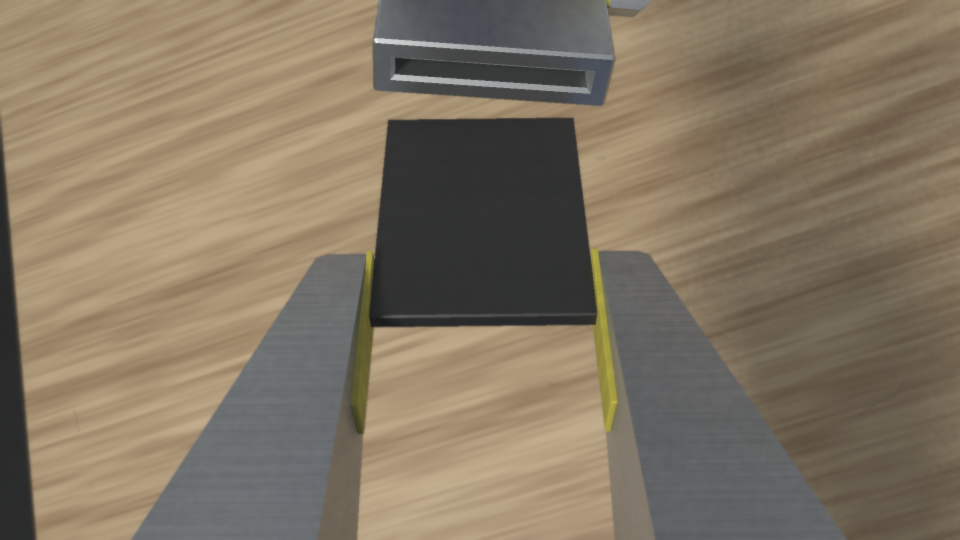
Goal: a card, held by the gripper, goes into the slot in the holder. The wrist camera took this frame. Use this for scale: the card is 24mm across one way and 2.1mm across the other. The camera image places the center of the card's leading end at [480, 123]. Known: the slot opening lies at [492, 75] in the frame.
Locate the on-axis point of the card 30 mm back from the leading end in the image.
[482, 306]
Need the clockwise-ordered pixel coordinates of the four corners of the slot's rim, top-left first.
[394, 60], [591, 74], [587, 90], [394, 76]
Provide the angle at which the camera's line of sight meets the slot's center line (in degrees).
37°
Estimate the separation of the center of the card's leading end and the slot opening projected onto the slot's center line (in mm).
1.1 mm
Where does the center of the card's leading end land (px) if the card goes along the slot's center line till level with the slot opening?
[480, 118]
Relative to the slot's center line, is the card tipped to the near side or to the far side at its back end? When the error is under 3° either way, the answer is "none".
none
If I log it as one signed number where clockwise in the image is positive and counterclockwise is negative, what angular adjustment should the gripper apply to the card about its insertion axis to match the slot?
5°
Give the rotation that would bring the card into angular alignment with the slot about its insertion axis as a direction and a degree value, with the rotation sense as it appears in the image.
clockwise 5 deg
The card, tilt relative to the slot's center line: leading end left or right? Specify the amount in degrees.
Left, 1°
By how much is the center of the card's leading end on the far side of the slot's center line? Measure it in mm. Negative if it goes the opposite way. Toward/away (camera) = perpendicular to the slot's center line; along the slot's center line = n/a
6.8
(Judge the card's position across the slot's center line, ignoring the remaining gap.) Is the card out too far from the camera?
Yes
